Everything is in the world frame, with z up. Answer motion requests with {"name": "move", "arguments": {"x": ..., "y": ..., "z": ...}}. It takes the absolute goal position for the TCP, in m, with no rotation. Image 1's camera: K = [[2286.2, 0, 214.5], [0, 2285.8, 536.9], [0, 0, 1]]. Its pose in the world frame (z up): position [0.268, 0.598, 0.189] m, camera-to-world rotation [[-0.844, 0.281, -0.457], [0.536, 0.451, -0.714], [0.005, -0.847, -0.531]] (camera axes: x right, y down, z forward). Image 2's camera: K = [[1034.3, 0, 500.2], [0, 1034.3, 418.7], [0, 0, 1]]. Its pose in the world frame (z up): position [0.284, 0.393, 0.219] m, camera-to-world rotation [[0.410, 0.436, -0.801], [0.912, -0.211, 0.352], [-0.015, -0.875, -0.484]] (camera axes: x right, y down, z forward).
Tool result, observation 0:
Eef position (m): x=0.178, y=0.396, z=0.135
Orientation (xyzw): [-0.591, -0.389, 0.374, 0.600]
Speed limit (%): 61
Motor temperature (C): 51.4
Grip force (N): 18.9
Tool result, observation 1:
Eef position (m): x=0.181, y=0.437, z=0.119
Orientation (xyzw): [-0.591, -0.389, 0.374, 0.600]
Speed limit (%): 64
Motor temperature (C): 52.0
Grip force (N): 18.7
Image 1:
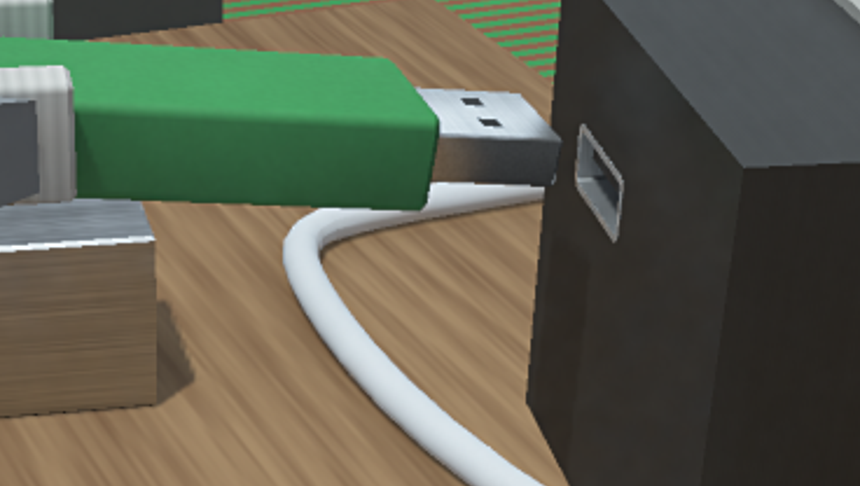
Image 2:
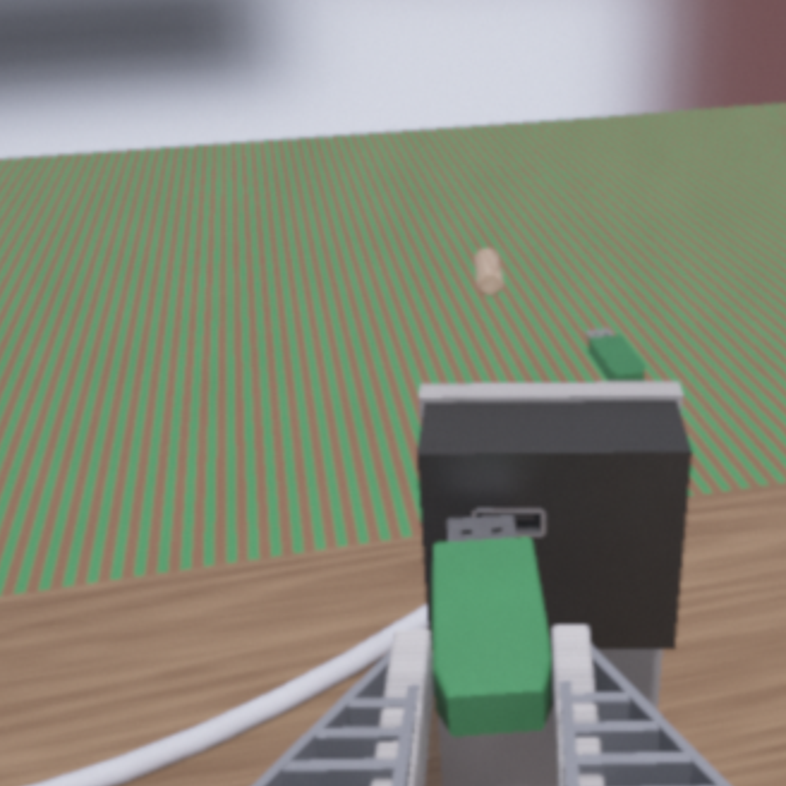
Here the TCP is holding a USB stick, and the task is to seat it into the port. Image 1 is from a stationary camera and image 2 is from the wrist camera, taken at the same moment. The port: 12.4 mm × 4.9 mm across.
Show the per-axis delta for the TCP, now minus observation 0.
x=0.003, y=0.041, z=-0.016
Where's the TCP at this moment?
x=0.181, y=0.437, z=0.119
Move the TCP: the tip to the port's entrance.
{"name": "move", "arguments": {"x": 0.179, "y": 0.443, "z": 0.117}}
